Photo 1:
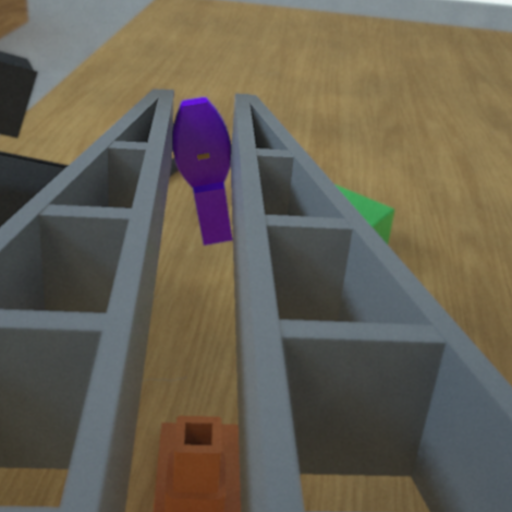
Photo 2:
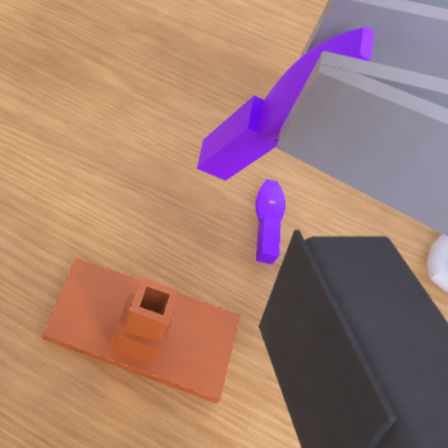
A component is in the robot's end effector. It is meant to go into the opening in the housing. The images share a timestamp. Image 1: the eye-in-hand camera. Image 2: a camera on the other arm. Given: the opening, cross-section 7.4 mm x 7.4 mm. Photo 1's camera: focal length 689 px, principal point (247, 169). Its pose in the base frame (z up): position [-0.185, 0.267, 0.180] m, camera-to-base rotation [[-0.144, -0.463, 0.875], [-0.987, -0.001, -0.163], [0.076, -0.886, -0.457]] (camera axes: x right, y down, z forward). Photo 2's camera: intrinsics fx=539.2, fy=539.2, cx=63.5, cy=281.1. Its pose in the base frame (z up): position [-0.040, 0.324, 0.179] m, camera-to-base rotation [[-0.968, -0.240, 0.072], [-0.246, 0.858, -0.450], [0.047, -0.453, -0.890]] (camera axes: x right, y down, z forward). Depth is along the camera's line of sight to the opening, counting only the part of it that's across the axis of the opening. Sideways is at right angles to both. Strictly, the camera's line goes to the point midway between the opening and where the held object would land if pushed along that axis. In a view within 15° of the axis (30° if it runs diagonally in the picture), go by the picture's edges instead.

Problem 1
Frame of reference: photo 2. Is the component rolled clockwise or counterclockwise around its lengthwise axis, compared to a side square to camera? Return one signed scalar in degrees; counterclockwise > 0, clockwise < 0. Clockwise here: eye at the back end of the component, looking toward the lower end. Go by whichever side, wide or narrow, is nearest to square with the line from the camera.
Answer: +35

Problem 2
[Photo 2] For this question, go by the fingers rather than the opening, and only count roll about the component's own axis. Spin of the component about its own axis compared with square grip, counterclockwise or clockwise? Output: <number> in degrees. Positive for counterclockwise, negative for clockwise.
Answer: +9

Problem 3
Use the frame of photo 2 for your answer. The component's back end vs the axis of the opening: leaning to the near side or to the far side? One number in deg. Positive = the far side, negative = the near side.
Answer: -8

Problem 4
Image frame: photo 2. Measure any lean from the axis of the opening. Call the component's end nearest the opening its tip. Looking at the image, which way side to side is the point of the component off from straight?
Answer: Left

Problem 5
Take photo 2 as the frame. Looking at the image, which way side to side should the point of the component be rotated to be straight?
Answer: Right

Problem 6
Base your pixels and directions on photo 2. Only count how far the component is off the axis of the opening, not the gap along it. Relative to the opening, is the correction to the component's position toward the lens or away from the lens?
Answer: Toward the lens

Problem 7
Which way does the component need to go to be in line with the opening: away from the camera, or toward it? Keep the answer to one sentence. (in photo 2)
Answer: It needs to go toward the camera.

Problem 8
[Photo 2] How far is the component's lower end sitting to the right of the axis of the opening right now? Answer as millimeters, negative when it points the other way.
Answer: -1.1
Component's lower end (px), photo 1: (216, 232)
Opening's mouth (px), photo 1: (198, 433)
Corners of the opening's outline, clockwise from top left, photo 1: (185, 422), (212, 423), (212, 445), (184, 444)
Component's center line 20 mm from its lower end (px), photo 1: (205, 169)
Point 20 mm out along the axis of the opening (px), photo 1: (202, 377)
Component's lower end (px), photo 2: (213, 160)
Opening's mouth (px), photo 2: (154, 300)
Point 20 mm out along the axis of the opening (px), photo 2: (169, 268)
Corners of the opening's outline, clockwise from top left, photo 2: (146, 286), (169, 294), (163, 315), (139, 306)
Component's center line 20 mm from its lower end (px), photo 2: (278, 110)
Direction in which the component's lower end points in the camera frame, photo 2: [-0.27, 0.20, 0.94]
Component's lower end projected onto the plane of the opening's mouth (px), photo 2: (152, 296)
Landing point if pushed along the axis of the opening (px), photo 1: (203, 430)

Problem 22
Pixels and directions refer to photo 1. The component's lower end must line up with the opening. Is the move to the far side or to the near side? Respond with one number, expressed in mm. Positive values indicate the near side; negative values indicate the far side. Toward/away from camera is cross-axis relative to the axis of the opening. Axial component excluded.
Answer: +1.0
